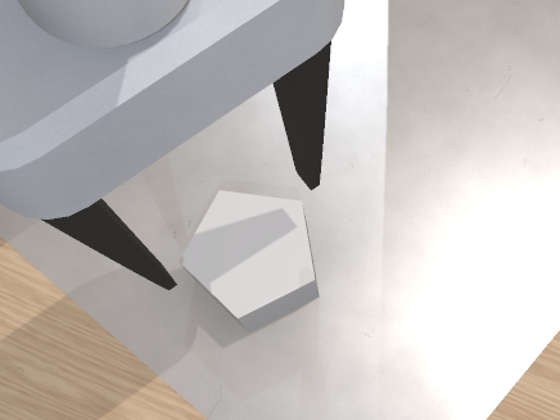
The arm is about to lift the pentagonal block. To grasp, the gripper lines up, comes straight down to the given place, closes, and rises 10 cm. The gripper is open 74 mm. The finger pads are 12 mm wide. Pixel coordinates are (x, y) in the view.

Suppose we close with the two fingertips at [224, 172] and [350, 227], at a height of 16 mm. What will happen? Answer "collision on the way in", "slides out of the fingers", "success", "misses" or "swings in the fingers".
slides out of the fingers
